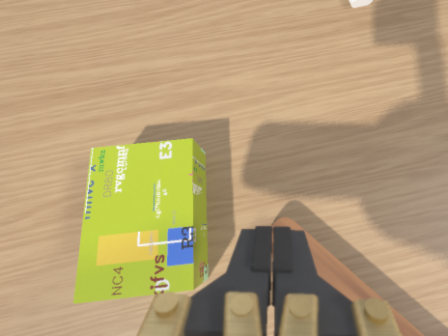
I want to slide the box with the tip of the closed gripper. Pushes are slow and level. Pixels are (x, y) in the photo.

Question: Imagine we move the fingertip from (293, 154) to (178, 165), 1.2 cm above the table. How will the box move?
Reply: It slides, and turns counterclockwise by about 25° (seen from above).
